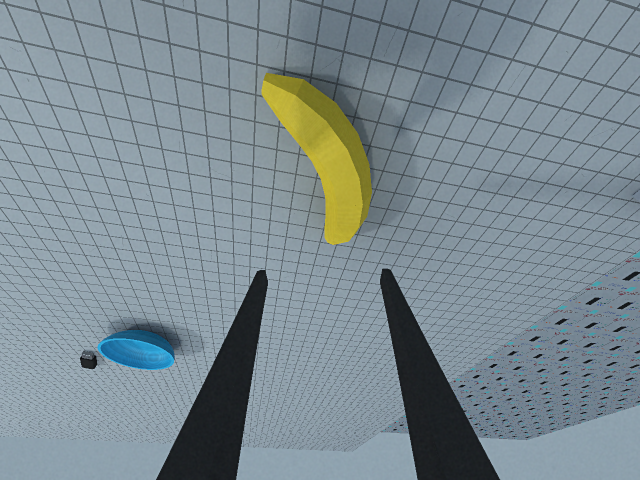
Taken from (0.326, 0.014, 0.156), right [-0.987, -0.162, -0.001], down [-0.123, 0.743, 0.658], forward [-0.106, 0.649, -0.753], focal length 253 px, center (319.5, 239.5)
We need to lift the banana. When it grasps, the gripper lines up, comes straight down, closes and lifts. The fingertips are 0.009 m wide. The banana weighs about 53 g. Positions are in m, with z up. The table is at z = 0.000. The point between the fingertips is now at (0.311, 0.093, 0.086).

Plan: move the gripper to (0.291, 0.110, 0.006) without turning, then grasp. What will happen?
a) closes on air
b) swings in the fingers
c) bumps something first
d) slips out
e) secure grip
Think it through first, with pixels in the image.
Open fingertips: (312, 208) and (379, 207)
Their height above the table: 0.006 m
Way in: clear.
The fingers overlap it by 0.019 m from their tips.
Width at the pads: 0.029 m
Once gripped, the pads press on it head-on.
Weight: about 53 g
Center of mass: (334, 174), 0.031 m horizontally from the middle of where it's gripped
The pads can hold that.
Answer: e
